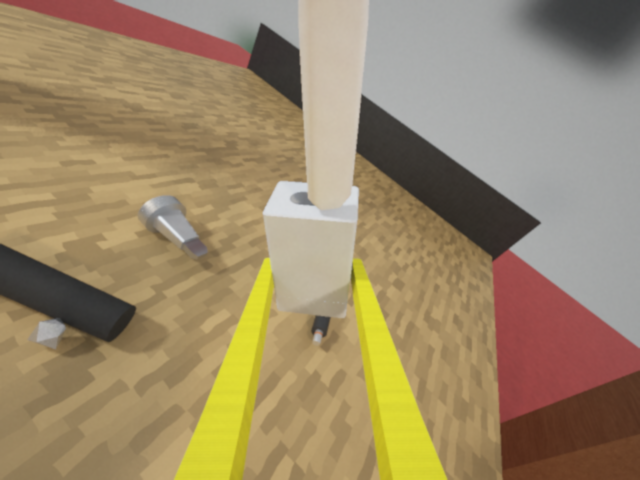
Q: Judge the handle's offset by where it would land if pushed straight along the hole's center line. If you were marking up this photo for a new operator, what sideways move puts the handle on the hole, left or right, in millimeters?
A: Left, 4.6 mm
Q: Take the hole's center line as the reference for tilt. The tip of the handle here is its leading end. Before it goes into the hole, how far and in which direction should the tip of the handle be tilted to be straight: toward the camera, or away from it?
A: 9° toward the camera
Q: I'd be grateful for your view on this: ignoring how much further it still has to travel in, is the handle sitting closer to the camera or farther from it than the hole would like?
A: closer
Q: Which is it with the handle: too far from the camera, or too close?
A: Too close to the camera, 5.4 mm.
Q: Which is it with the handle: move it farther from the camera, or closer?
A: Move it farther from the camera, 5.4 mm.
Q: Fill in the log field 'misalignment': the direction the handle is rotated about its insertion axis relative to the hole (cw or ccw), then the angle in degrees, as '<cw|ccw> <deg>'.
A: ccw 19
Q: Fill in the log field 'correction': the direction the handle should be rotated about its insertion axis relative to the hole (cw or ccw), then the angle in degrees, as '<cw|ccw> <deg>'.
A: cw 19
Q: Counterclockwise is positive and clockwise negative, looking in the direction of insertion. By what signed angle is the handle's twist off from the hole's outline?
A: +19°
